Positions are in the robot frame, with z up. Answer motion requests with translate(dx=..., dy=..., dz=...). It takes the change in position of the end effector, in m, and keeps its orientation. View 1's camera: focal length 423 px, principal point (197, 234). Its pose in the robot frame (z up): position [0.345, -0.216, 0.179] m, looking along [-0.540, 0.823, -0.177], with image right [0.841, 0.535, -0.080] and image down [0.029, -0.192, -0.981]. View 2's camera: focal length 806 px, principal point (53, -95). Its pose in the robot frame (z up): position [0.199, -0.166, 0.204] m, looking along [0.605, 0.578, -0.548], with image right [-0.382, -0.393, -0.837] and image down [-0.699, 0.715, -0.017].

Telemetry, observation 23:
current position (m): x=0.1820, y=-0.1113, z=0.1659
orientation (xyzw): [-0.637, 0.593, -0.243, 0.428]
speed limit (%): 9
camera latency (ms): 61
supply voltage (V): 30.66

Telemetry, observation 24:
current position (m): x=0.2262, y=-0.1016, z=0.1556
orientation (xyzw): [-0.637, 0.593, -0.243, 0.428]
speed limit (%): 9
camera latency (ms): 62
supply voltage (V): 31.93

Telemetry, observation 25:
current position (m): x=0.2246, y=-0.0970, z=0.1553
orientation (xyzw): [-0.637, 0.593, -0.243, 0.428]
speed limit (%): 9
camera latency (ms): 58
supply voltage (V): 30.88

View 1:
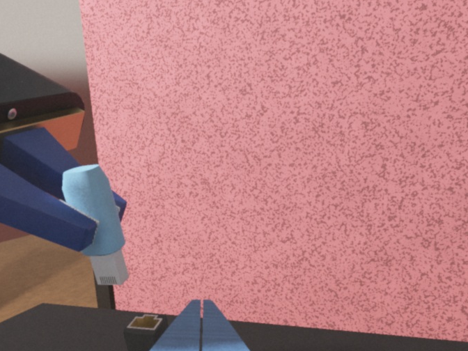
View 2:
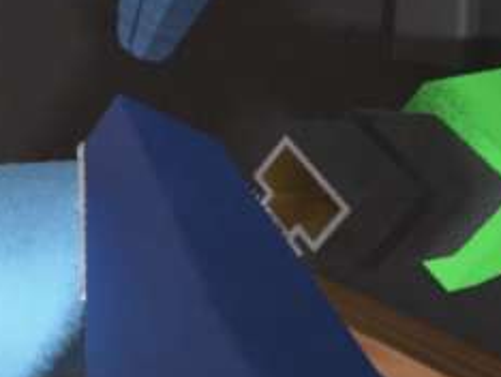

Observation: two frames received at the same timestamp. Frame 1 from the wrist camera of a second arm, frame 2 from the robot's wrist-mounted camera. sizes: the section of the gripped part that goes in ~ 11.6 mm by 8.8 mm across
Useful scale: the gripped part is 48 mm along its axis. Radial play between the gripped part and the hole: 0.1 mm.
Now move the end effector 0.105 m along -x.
translate(dx=-0.1050, dy=0.0000, dz=0.0000)
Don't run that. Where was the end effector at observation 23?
x=0.1820, y=-0.1113, z=0.1659
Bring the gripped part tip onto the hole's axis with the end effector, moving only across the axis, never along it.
translate(dx=0.0070, dy=0.0050, dz=0.0008)
